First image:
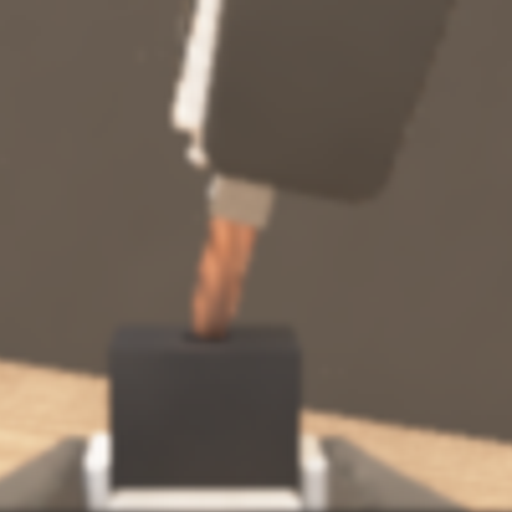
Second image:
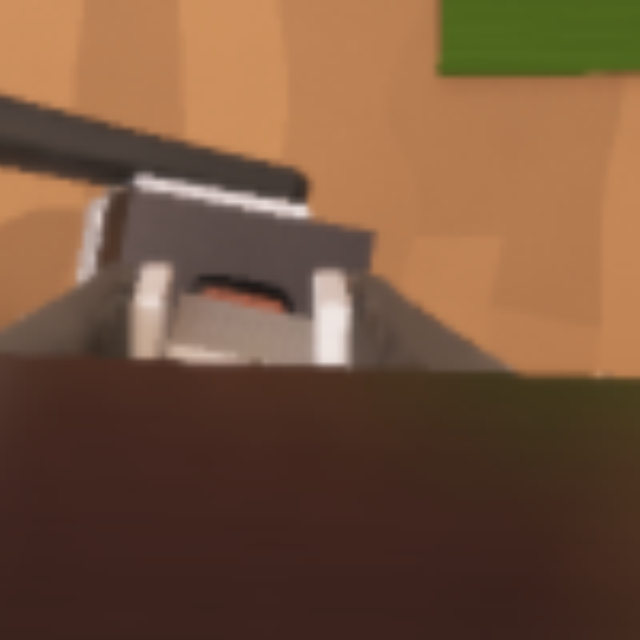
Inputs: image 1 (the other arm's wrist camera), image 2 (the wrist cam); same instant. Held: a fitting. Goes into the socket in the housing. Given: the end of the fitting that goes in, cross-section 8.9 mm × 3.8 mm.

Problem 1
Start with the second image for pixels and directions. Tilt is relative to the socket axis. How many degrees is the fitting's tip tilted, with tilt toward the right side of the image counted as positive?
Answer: 14°

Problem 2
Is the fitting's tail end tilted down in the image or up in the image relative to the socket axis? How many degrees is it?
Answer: Down, 11 degrees

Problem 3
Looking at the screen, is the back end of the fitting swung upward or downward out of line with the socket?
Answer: downward
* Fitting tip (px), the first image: (208, 327)
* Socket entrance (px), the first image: (204, 336)
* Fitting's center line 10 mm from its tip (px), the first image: (232, 229)
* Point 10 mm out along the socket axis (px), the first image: (204, 232)
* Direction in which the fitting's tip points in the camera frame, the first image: [-0.23, 0.89, 0.39]
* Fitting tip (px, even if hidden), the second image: (241, 310)
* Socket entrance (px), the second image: (239, 306)
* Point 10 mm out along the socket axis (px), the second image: (266, 304)
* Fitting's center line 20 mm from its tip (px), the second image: (239, 352)
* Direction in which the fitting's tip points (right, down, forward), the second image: [0.00, -0.20, 0.98]
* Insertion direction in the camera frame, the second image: [-0.24, -0.01, 0.97]
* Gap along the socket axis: 0.9 mm
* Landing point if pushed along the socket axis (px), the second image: (239, 311)
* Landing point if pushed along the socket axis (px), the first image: (208, 336)

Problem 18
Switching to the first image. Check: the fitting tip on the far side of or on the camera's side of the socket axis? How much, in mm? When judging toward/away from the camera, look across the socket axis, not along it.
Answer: 0.0 mm

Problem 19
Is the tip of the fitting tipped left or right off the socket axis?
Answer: Left
